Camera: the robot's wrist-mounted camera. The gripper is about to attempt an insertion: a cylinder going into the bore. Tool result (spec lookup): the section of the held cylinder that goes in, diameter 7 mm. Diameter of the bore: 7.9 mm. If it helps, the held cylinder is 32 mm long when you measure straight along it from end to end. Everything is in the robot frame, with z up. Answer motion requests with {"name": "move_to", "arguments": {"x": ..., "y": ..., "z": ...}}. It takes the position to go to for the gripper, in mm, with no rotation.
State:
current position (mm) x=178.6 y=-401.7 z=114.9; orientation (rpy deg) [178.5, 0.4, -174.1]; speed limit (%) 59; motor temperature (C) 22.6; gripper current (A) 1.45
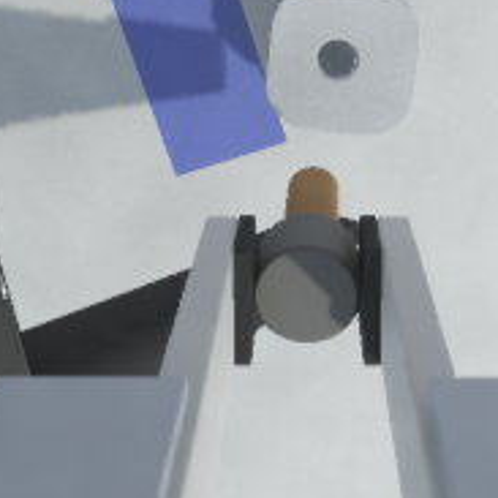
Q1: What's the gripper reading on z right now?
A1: 114.9
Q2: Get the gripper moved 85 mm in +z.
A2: {"name": "move_to", "arguments": {"x": 178.6, "y": -401.7, "z": 199.9}}
